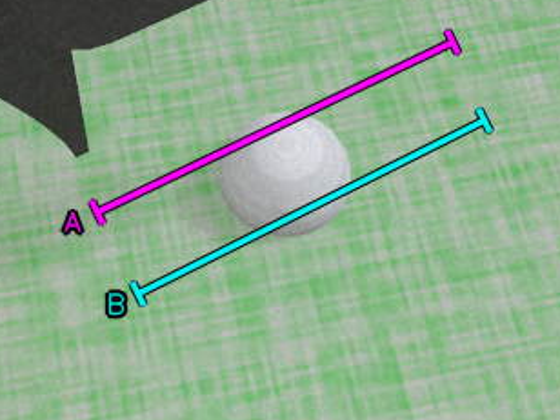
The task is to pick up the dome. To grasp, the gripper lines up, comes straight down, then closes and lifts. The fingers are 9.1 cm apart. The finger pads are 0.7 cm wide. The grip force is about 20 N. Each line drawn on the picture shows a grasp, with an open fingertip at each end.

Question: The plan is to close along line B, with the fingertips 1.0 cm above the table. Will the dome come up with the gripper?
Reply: No.
